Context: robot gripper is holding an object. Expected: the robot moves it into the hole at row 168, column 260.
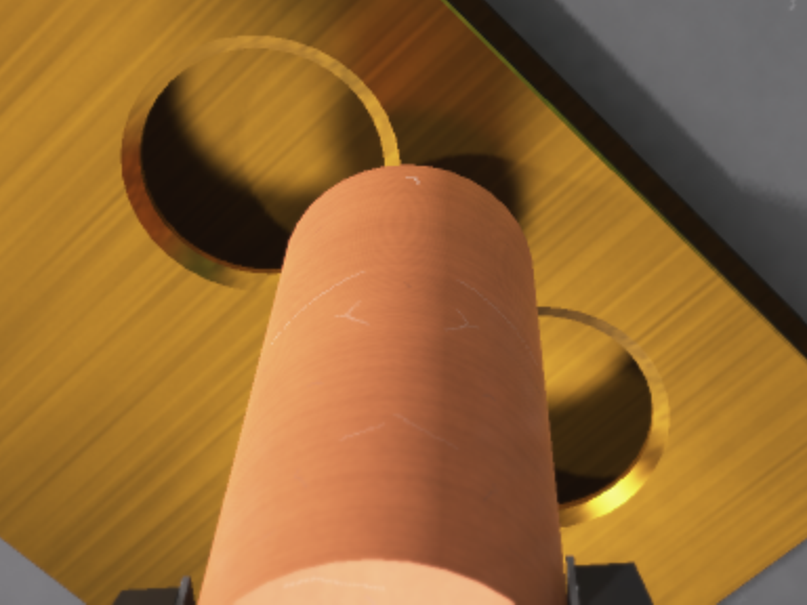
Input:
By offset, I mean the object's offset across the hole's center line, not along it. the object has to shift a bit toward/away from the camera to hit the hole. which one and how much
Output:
toward, 6 mm
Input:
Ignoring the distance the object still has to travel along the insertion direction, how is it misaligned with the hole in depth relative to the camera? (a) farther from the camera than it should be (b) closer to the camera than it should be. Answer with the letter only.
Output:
a
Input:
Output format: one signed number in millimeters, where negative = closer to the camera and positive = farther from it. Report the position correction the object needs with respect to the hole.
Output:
-6
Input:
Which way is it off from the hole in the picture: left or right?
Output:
Right
